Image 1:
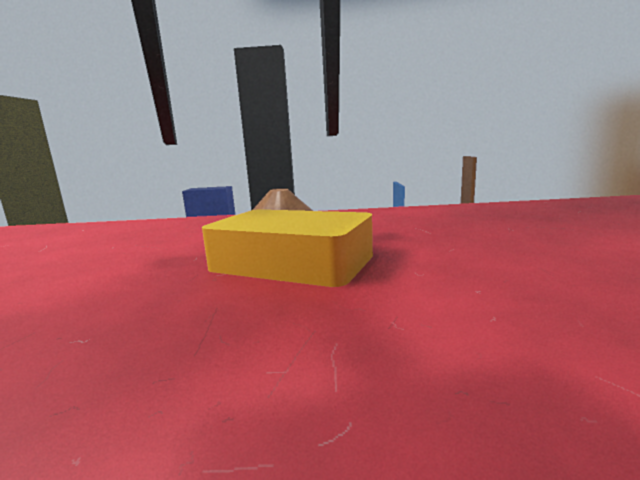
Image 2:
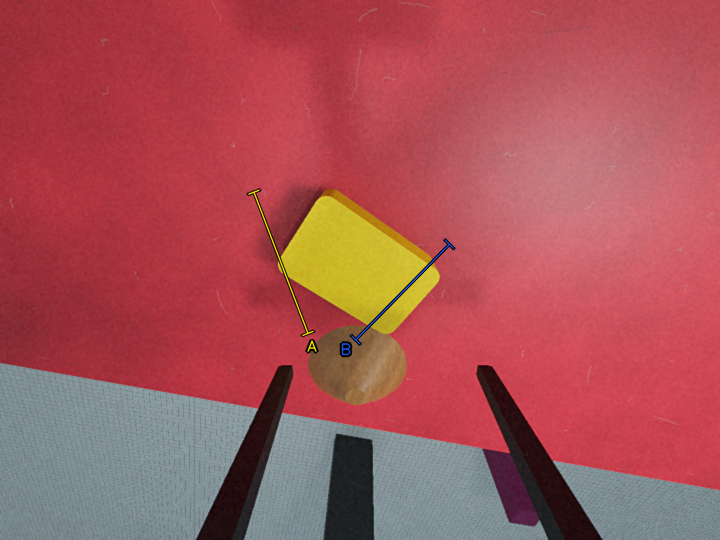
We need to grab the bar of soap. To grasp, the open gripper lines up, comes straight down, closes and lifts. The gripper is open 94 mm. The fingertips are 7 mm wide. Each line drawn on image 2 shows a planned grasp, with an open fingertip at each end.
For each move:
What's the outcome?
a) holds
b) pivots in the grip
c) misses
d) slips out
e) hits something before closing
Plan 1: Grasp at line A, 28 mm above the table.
c
